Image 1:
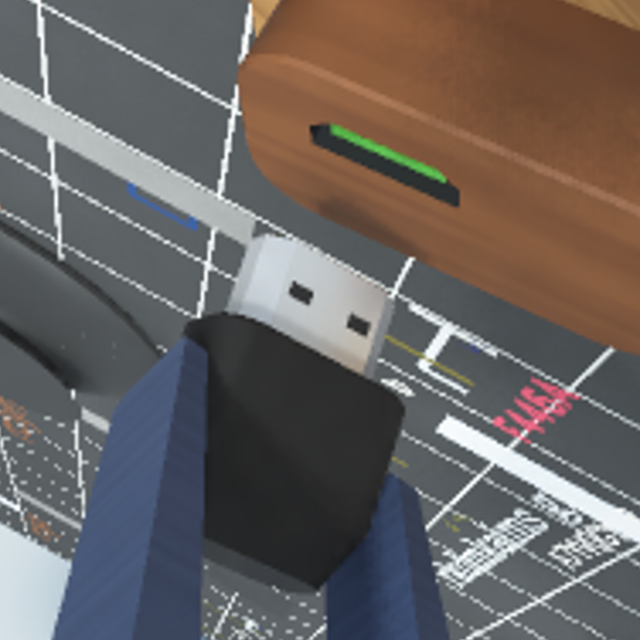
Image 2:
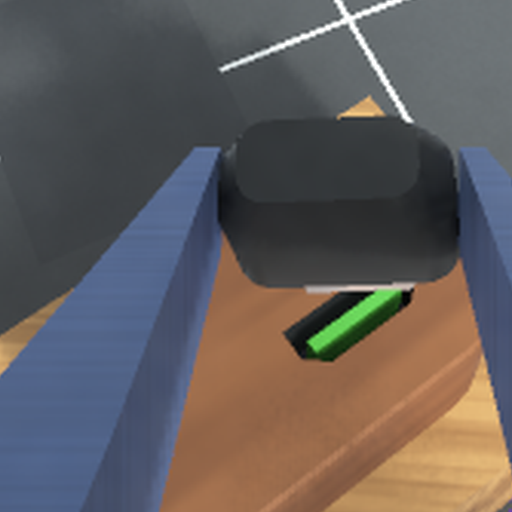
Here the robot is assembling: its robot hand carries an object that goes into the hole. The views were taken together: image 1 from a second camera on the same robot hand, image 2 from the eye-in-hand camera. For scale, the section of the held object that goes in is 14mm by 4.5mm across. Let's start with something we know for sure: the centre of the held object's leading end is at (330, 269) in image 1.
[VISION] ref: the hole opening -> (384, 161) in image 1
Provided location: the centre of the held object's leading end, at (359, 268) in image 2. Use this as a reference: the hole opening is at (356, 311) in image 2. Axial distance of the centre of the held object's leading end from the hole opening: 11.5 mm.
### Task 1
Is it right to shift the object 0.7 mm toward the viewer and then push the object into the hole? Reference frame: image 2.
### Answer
No. That move goes the wrong way. Tilt the object's tail end 8.4° to the right and 7.3° away from the viewer, pivoting on its tip. Roll it 37.4° anticlockwise, as seen from its tail end. Shift the object 0.7 mm away from the viewer. Then guide it straight in.
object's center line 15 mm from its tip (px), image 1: (277, 428)
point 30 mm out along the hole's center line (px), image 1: (217, 446)
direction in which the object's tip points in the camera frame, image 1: [0.30, -0.90, 0.30]
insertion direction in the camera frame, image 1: [0.48, -0.83, 0.28]
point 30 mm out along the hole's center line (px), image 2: (379, 169)
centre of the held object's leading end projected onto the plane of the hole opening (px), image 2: (351, 316)
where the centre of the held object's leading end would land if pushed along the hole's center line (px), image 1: (391, 163)

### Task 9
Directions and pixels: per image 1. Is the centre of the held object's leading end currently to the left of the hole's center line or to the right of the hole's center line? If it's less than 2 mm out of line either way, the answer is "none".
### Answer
none
